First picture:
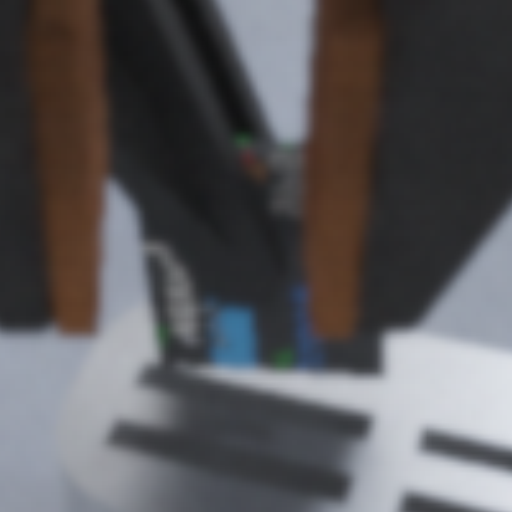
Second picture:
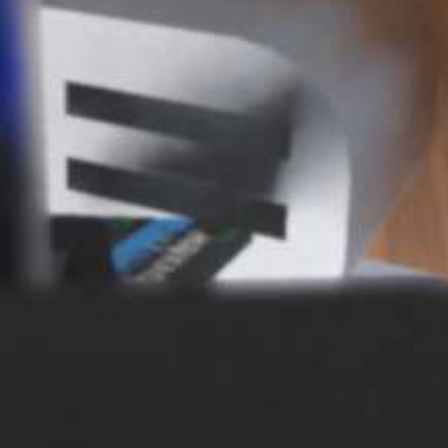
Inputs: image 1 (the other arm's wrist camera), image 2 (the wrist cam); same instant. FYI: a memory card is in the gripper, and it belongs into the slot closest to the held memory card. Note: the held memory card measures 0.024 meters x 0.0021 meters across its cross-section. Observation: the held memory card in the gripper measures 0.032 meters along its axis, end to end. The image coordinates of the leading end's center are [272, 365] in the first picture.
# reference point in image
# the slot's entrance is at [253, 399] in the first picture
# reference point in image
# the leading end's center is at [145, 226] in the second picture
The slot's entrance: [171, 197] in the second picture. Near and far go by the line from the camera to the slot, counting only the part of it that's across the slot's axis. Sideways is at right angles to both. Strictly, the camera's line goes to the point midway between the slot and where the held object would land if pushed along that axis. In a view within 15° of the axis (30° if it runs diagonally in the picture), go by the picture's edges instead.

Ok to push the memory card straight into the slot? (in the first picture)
Not yet. Swing the memory card's tail end 4 degrees right and 6 degrees away from the camera, pivoting on its leading end. Roll it 10 degrees clockwise, as seen from its tail end. Move the memory card 1.9 mm left and 1.7 mm toward the camera. Then push it straight in.
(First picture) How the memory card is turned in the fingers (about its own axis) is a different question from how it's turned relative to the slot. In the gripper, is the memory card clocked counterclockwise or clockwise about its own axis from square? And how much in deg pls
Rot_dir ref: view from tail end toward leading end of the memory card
8 degrees counterclockwise
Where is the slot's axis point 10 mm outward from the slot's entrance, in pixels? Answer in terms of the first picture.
[254, 331]
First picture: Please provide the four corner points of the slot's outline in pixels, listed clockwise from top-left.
[145, 360], [377, 414], [368, 441], [132, 385]
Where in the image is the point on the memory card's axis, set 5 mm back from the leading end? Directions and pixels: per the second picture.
[123, 241]
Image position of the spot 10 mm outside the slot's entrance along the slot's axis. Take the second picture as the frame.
[126, 237]
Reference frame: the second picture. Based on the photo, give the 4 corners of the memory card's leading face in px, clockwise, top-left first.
[45, 212], [252, 220], [254, 240], [47, 231]
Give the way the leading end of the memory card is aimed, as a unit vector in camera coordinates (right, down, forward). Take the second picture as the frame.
[0.42, -0.15, 0.90]
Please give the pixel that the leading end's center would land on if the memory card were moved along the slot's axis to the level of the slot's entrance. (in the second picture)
[160, 212]
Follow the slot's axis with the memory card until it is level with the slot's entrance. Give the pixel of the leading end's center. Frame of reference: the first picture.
[271, 388]
